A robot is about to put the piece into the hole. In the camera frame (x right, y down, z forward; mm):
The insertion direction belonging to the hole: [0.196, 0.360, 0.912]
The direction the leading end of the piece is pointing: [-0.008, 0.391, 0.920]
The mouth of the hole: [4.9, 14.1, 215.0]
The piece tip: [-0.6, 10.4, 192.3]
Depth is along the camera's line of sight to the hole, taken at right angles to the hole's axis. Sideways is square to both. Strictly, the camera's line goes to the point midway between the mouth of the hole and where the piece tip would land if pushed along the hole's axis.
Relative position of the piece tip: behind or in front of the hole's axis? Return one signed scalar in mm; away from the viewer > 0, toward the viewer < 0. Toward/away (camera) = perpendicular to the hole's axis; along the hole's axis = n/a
-3.7
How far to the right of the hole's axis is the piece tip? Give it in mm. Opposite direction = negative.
-3.3
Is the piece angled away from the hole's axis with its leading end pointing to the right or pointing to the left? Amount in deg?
left, 11°
